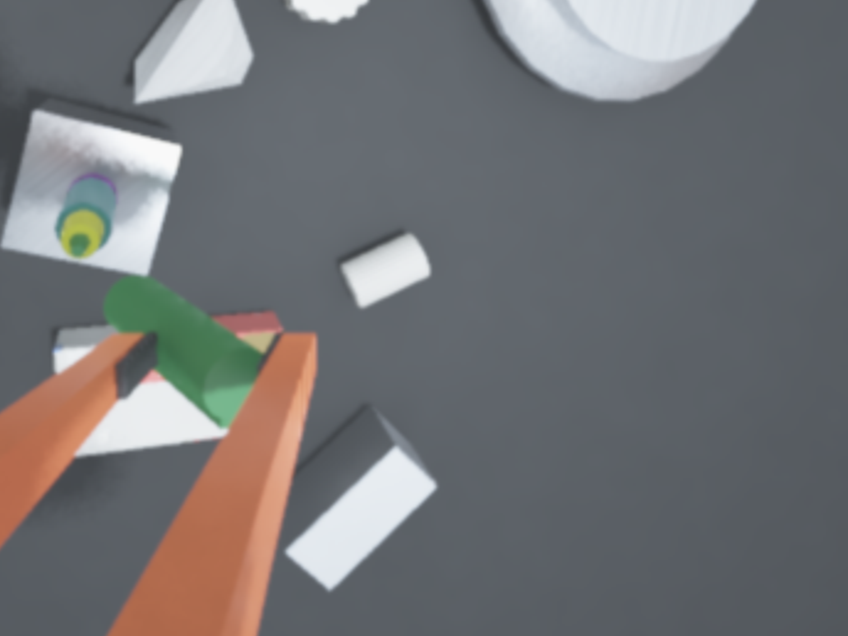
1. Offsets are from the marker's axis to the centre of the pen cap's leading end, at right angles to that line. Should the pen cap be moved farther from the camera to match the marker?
No

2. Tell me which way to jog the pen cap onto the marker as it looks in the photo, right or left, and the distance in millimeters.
Left, 13 millimeters

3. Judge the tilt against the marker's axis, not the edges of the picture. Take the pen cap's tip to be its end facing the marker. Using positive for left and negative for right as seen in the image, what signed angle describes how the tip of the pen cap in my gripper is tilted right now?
21°

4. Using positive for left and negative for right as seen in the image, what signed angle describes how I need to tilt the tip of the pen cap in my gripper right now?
-21°

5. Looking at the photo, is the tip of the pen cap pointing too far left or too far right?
It's pointing too far left.
